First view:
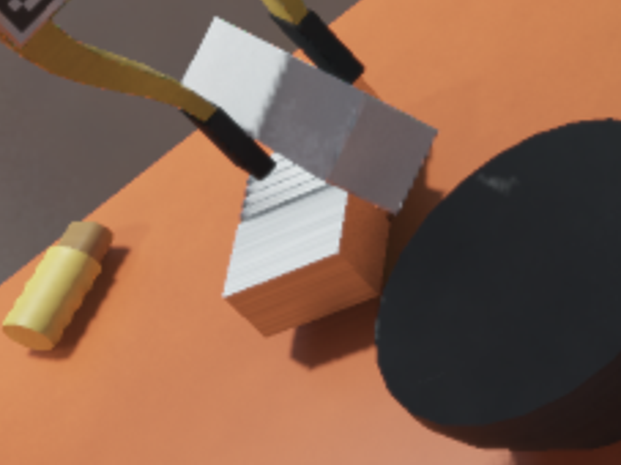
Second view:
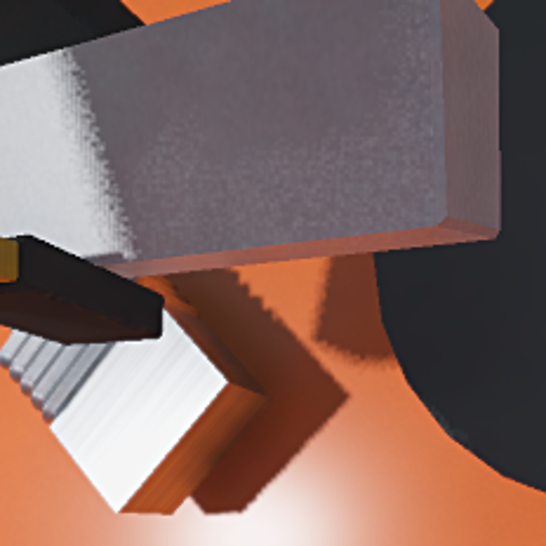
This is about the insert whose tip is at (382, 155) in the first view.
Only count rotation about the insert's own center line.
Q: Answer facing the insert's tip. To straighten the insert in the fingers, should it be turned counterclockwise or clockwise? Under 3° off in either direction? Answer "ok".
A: clockwise
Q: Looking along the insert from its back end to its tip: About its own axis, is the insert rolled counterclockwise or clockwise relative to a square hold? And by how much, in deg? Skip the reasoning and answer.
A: 18.3° clockwise
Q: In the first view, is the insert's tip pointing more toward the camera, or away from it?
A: toward
